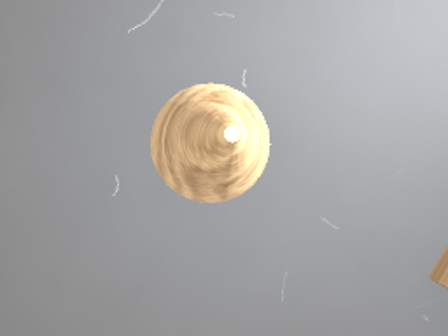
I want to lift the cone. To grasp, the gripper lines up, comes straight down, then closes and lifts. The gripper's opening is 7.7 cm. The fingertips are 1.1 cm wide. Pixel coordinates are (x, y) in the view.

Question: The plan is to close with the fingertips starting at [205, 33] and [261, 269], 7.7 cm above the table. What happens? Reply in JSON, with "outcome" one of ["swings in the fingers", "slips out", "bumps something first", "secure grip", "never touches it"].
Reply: {"outcome": "secure grip"}
